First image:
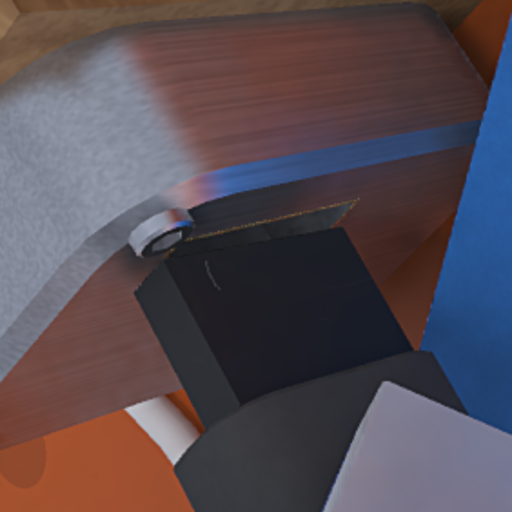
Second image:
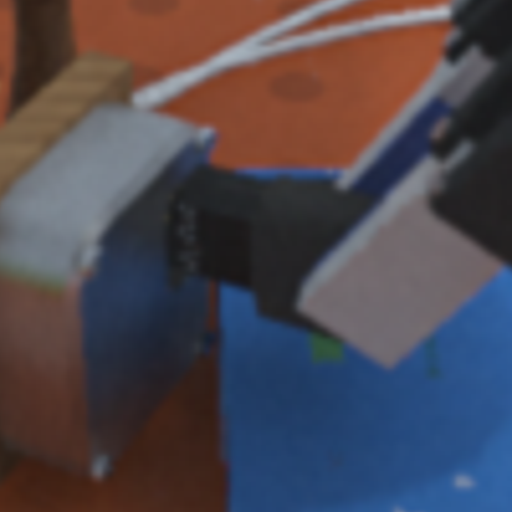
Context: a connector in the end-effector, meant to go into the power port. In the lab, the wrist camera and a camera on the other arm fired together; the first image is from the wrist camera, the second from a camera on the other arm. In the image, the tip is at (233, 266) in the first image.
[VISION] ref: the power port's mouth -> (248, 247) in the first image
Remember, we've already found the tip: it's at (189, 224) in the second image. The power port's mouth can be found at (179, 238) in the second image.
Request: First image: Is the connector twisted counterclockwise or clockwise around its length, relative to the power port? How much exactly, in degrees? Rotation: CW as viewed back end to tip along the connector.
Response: 1 degree clockwise

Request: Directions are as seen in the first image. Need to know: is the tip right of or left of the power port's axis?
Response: Left

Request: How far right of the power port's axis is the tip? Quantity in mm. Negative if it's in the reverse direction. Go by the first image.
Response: -2

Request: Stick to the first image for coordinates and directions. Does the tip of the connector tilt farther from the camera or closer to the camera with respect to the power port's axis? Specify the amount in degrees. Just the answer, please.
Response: 2 degrees farther

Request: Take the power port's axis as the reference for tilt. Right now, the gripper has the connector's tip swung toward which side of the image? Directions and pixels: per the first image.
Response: Right

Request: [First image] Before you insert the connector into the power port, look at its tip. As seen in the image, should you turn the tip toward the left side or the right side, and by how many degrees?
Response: The left side, 2 degrees

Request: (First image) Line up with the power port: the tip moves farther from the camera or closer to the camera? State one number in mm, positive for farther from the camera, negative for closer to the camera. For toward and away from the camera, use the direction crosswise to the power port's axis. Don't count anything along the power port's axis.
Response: 3

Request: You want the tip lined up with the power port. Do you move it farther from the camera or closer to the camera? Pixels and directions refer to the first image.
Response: Farther
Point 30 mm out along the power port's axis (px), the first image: (391, 482)
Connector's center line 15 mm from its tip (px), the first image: (299, 386)
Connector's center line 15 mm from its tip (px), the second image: (258, 243)
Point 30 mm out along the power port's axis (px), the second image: (317, 283)
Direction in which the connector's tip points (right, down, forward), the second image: [-0.87, -0.29, 0.39]
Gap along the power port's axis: 2 mm
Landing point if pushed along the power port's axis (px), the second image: (180, 221)
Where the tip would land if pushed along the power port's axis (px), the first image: (224, 251)

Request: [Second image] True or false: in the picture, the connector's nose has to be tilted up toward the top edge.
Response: True

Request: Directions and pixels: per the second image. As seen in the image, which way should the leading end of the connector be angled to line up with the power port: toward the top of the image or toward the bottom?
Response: top

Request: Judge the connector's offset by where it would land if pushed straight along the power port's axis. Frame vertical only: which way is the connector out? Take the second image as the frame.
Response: Toward the top

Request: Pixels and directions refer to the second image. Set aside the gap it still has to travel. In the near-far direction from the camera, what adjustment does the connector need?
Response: Move it farther from the camera.

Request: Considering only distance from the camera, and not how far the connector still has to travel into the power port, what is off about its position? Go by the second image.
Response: It is too close to the camera
